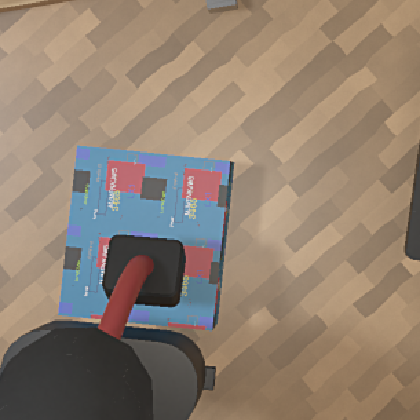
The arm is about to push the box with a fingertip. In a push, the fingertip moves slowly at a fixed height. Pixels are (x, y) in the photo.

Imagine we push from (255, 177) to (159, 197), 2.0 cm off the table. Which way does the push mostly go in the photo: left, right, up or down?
left

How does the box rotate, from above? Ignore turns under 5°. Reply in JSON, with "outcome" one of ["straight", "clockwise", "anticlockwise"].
{"outcome": "anticlockwise"}
